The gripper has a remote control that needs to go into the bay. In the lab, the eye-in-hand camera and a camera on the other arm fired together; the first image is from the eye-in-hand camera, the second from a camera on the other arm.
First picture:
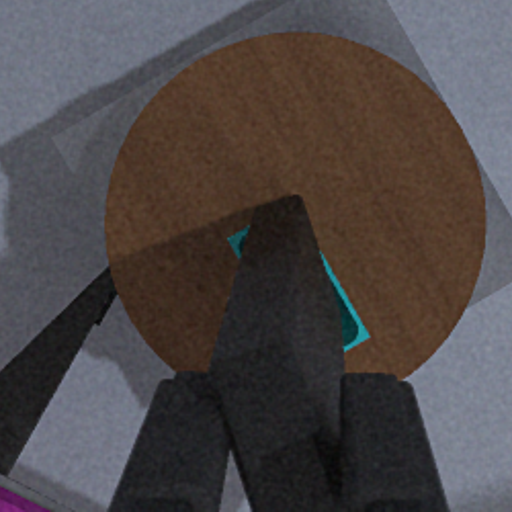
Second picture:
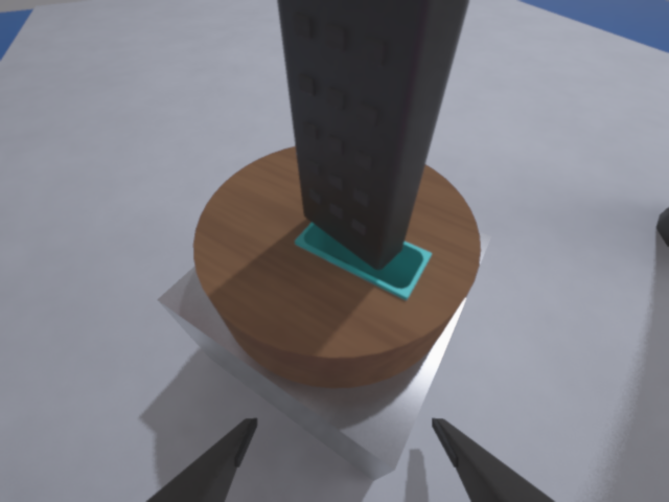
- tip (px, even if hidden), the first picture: (297, 262)
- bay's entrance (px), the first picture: (298, 288)
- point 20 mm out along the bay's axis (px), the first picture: (298, 310)
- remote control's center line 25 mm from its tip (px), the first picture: (295, 289)
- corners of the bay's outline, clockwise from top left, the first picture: (233, 241), (290, 208), (363, 335), (307, 368)
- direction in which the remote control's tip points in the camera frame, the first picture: [-0.01, -0.03, 1.00]
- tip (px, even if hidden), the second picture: (350, 232)
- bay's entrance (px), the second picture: (362, 247)
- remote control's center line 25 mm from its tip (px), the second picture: (353, 179)
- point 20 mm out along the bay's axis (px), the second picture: (365, 206)
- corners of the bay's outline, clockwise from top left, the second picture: (326, 209), (427, 254), (405, 293), (299, 240)
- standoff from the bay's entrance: 0 mm
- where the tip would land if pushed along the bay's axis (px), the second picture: (350, 233)
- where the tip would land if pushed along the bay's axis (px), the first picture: (297, 262)
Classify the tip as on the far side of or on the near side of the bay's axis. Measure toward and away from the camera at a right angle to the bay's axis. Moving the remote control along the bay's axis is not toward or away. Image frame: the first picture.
near side
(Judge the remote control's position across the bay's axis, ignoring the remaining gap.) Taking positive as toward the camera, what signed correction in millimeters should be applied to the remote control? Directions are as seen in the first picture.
-7 mm
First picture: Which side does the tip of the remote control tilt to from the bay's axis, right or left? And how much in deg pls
1 deg right
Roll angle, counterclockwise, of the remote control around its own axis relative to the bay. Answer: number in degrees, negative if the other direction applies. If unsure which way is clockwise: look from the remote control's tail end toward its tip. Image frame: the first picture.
-12
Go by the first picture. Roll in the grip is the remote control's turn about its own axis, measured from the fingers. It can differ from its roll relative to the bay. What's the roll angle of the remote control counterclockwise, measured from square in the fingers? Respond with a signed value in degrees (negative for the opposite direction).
19
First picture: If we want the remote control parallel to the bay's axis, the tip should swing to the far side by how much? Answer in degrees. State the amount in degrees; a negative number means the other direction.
1
